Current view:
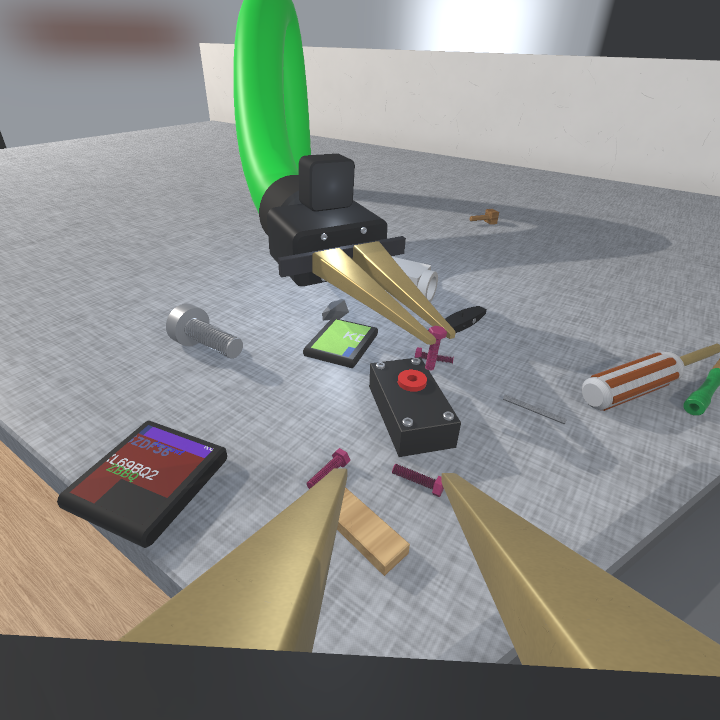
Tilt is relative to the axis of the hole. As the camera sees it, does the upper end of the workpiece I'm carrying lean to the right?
Yes
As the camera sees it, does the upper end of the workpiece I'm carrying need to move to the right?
No
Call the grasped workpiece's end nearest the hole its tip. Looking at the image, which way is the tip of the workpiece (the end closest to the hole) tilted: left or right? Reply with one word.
left
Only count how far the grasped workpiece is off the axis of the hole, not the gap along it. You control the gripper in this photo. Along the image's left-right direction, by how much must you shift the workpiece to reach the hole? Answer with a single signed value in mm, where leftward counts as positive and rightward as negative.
+10 mm
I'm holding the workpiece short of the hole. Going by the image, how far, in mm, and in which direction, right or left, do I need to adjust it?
10 mm, left
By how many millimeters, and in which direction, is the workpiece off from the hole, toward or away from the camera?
7 mm away from the camera
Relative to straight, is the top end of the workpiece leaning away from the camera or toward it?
It leans 3 degrees away from the camera.
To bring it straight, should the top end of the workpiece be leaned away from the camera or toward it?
Lean it 3 degrees toward the camera.
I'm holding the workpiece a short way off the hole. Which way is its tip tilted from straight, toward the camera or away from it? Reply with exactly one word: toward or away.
toward
